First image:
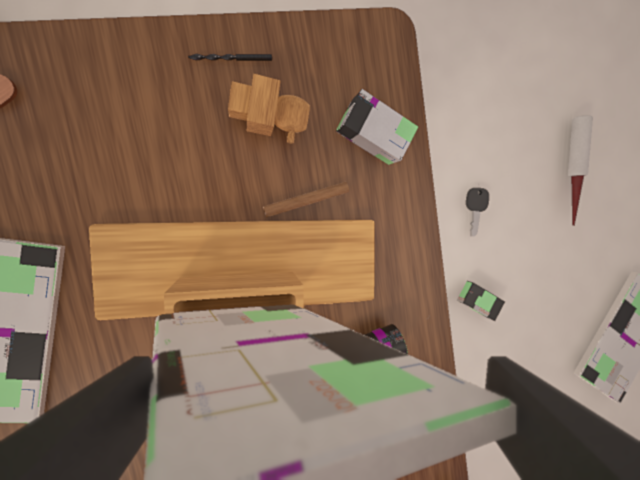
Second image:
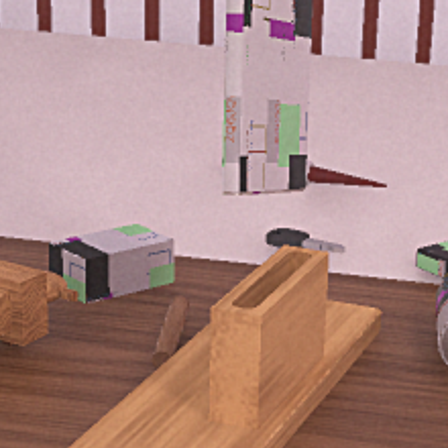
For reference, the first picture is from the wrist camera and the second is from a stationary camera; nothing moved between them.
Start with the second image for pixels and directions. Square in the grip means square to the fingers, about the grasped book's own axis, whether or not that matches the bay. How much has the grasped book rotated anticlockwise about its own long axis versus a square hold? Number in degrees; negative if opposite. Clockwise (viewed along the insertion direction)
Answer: -1
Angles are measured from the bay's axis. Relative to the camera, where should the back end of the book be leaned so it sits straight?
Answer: Toward the camera
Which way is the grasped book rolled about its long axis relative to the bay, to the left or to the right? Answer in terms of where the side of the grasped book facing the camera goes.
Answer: left
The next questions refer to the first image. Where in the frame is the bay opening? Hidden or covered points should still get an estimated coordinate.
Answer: (237, 305)
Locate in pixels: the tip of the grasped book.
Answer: (233, 316)
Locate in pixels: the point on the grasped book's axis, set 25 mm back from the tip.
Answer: (246, 329)
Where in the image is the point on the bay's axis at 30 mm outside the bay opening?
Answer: (235, 323)
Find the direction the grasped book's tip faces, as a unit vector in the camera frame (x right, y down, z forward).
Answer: [-0.44, 0.01, 0.90]
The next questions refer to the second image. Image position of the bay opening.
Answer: (273, 278)
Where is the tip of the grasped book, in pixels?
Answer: (265, 193)
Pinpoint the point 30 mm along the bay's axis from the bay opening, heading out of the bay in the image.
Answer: (276, 195)
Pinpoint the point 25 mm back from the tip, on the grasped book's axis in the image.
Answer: (267, 118)
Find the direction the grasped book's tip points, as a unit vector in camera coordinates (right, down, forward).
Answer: [-0.05, 0.97, 0.23]
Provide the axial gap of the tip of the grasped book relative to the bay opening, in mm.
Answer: 30.6
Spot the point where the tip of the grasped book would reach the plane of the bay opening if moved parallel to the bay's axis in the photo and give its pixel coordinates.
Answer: (262, 277)
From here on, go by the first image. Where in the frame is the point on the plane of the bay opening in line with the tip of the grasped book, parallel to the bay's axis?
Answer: (235, 298)
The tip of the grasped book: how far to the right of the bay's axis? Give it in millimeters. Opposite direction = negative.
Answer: -1.4
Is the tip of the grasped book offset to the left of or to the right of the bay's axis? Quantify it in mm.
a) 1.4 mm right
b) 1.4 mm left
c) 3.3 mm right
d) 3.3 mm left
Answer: b
